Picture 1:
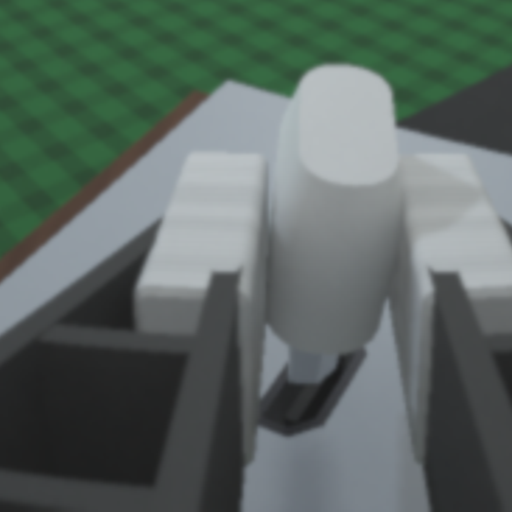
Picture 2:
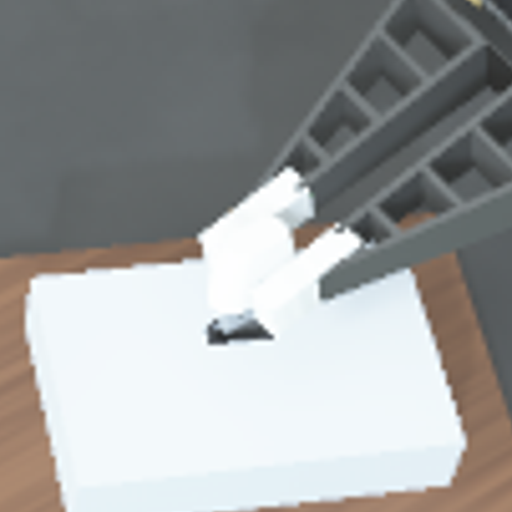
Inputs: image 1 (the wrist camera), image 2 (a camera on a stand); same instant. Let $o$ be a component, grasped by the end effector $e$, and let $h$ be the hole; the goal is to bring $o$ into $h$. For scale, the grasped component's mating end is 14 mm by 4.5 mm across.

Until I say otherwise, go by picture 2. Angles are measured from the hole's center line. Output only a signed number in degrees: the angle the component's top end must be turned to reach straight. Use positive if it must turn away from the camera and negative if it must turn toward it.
-6
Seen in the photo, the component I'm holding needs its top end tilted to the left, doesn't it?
No
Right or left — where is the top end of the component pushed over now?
It is pushed over to the left.
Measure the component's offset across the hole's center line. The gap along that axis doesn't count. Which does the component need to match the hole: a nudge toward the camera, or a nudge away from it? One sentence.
It needs a nudge away from the camera.
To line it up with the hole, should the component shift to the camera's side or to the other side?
the other side
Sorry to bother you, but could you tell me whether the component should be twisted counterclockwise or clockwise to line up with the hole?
Clockwise
